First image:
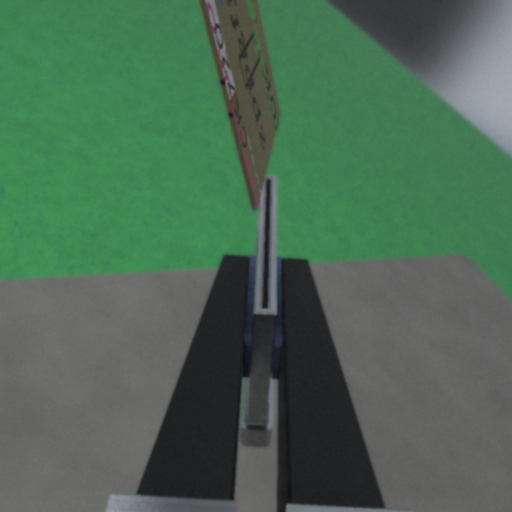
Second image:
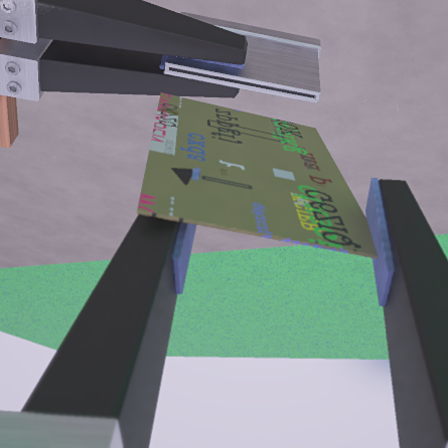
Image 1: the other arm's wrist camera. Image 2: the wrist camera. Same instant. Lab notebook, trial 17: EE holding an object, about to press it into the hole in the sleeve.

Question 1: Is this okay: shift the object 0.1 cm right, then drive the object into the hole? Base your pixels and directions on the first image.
Not yet. Tilt the object's tail end 16 deg right and 5 deg toward the camera, pivoting on its tip. Twist it 5 deg counterclockwise, as seen from its tail end. Then make that move, and push it straight in.
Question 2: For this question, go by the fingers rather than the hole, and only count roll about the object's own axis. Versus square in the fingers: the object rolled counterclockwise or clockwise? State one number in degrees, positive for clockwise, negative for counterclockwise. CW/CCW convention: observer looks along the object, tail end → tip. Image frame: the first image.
13
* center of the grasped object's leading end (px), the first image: (269,154)
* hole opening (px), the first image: (267,232)
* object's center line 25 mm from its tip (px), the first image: (243,37)
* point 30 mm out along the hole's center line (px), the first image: (275,114)
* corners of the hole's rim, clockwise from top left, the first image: (266,179), (270,179), (268,303), (262,303)
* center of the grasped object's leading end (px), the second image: (239,111)
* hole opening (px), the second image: (242,83)
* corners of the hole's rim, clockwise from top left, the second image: (171,68), (312,95), (311,98), (171,71)
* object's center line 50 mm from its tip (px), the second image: (252,169)
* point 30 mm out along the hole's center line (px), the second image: (236,129)
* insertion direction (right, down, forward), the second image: [0.05, -0.62, 0.79]
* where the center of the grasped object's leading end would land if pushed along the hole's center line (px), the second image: (243,82)
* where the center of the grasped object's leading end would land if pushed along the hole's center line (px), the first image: (264,231)
